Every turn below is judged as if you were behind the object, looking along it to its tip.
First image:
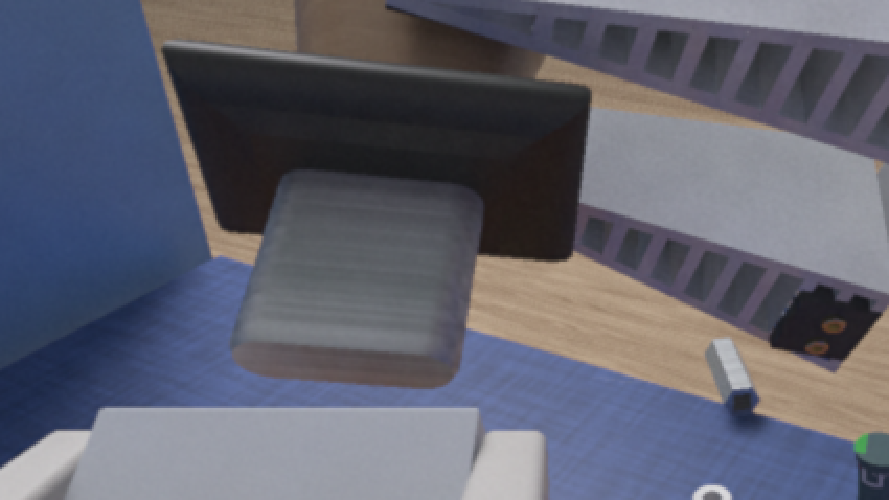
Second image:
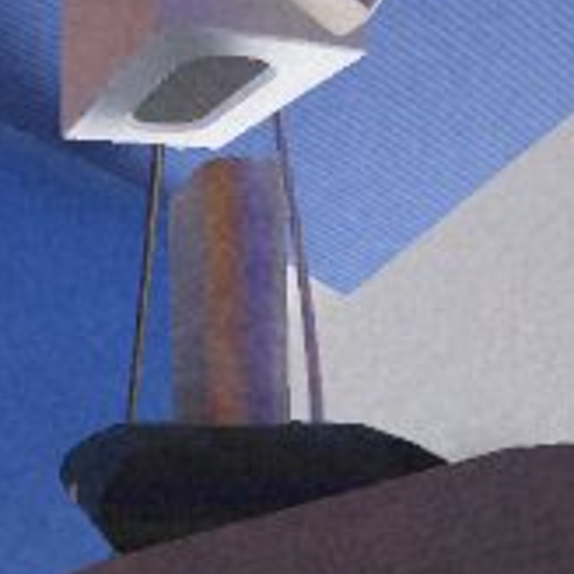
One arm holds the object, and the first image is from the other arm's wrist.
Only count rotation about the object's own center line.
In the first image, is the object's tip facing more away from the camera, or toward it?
Toward
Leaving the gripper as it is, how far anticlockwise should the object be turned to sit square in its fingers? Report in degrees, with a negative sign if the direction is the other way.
8
